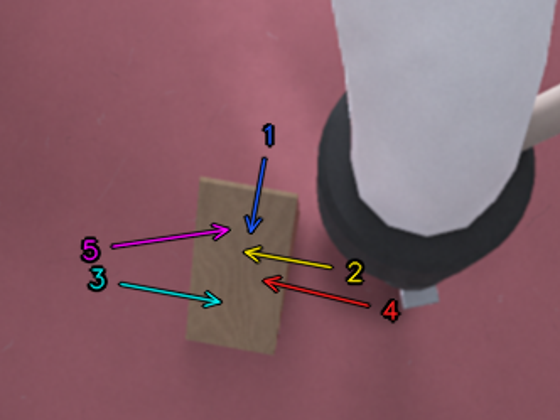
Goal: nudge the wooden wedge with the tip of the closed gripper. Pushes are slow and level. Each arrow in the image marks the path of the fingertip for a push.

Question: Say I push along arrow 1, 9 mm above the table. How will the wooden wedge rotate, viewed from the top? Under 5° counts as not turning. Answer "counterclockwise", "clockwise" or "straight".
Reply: straight
